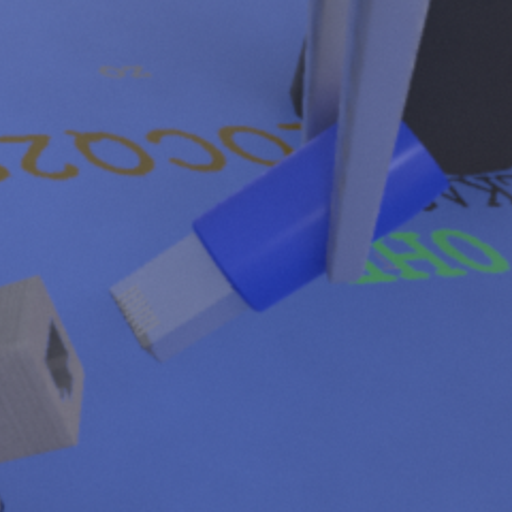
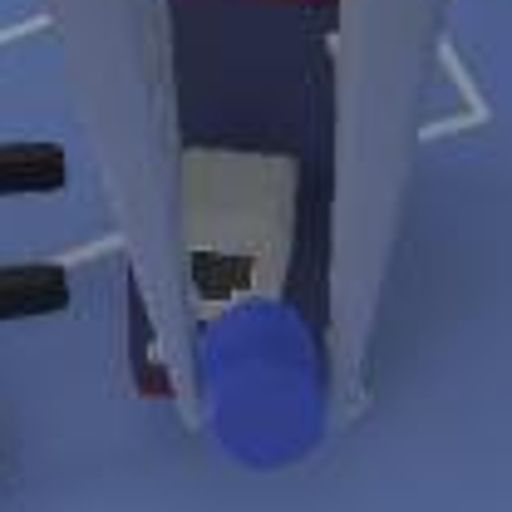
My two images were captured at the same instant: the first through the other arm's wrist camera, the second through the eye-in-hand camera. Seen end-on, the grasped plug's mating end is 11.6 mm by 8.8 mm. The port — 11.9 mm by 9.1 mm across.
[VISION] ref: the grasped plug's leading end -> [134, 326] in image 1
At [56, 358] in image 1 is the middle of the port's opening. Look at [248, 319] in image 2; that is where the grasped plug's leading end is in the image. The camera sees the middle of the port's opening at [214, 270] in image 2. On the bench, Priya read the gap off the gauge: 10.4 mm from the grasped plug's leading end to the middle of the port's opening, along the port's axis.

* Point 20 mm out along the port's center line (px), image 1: [195, 321]
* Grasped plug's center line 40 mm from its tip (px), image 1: [388, 160]
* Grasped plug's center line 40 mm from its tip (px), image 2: [268, 408]
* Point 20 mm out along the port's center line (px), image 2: [193, 333]
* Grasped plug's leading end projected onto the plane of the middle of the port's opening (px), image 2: [257, 287]
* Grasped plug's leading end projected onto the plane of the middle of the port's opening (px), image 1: [66, 345]

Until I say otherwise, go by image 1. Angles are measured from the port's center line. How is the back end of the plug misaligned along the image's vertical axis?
Tilted up

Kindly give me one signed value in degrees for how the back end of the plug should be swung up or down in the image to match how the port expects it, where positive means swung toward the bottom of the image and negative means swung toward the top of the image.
+18°

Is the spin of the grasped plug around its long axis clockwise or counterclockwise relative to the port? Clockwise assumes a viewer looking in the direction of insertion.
Counterclockwise

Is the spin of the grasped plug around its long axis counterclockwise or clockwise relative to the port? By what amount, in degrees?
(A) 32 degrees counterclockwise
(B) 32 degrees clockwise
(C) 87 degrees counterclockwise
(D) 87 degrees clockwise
A

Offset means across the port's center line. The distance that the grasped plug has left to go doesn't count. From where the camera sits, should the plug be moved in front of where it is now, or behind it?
in front

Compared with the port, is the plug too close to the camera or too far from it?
Too far
